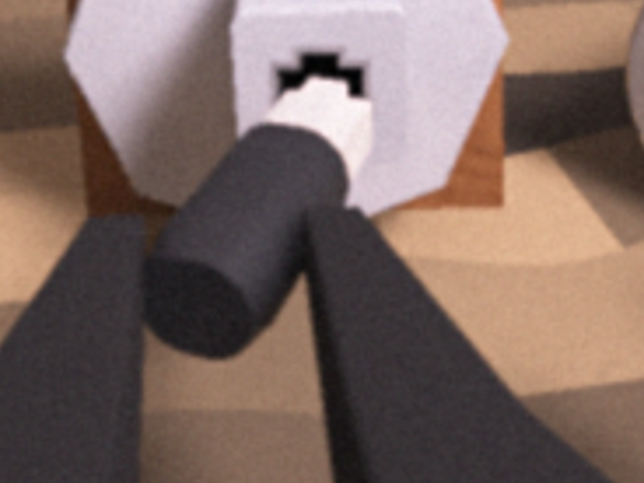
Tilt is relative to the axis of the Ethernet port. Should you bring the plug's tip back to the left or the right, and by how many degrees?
The left, 20°

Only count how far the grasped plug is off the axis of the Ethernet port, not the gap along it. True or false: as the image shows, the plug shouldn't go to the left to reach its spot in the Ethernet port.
False

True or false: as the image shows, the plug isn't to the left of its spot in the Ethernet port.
True

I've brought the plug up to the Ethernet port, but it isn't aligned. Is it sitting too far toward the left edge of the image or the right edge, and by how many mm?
The right edge, 1.1 mm
